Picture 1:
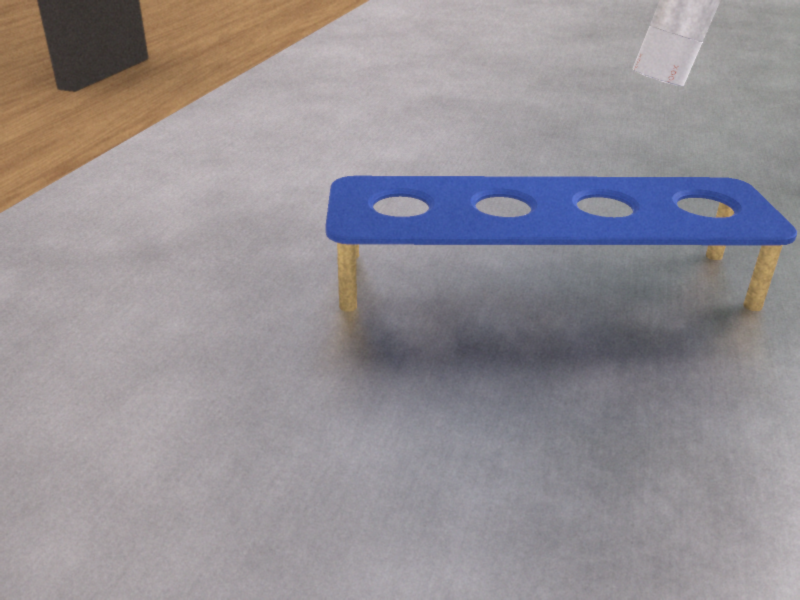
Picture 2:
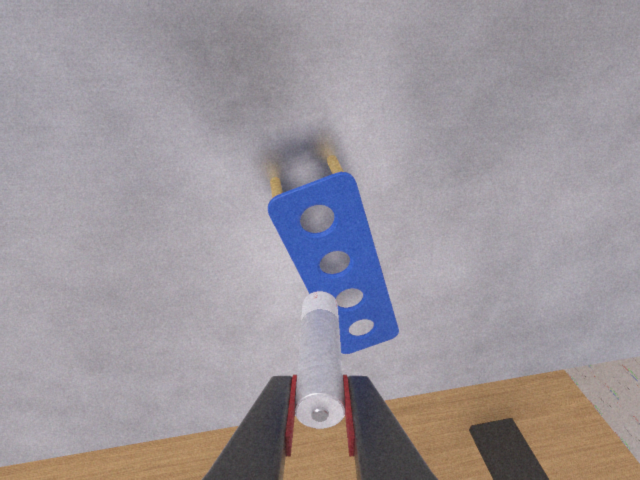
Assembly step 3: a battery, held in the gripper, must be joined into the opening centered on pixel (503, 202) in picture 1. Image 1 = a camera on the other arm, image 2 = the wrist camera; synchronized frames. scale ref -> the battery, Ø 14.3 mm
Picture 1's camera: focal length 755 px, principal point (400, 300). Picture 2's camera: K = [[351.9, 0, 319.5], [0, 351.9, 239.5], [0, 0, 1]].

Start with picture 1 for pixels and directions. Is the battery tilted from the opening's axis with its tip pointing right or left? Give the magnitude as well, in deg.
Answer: Left, 13 degrees
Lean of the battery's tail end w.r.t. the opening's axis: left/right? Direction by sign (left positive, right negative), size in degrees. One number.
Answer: -13
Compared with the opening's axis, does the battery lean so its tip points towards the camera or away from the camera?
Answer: Towards
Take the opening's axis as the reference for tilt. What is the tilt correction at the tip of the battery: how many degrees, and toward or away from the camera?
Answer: 10° away from the camera
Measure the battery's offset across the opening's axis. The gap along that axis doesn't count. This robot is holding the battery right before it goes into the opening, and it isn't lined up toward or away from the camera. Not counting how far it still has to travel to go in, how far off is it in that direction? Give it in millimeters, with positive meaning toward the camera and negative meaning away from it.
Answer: -21.1 mm
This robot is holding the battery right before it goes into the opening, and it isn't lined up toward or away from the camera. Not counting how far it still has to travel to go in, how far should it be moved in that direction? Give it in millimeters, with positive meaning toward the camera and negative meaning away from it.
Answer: +21.1 mm
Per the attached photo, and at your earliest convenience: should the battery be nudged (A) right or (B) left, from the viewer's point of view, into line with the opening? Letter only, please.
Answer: B
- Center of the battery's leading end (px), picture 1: (657, 78)
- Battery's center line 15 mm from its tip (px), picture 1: (681, 21)
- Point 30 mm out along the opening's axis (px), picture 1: (514, 96)
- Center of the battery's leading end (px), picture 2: (320, 305)
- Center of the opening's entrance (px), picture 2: (350, 300)
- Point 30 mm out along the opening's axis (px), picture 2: (365, 345)
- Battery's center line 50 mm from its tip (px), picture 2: (320, 412)
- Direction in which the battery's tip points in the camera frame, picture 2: [0.00, -0.43, 0.90]
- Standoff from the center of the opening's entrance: 32.0 mm
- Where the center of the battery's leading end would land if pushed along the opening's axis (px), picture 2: (308, 255)
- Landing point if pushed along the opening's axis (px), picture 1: (635, 187)
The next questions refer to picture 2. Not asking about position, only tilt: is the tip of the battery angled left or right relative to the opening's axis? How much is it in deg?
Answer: Right, 7 degrees
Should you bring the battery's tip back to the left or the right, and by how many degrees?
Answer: The left, 7°
